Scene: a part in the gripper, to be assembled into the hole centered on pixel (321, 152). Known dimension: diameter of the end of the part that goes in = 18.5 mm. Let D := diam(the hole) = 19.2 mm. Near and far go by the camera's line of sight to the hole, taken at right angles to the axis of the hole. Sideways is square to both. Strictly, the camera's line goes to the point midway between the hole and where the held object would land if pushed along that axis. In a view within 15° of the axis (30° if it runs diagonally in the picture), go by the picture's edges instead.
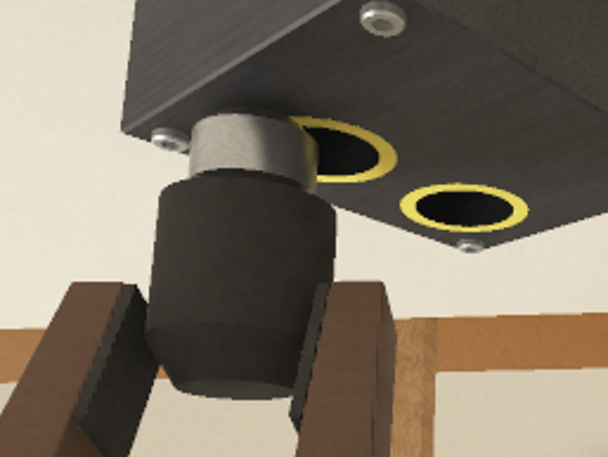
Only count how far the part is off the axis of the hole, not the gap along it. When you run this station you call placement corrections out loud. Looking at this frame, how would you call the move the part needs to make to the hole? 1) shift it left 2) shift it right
2
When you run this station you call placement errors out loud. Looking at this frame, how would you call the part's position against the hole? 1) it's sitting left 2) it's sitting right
1
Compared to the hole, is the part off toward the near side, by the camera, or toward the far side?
Toward the near side, 7 mm.
